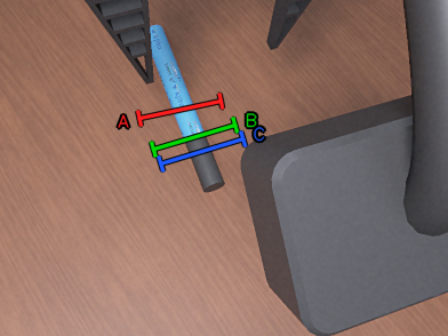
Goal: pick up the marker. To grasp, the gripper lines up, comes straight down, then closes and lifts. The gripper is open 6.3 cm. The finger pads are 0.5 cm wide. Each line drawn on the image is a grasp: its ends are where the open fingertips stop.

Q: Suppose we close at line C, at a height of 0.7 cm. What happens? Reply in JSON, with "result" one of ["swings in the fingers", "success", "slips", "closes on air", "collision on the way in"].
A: {"result": "success"}
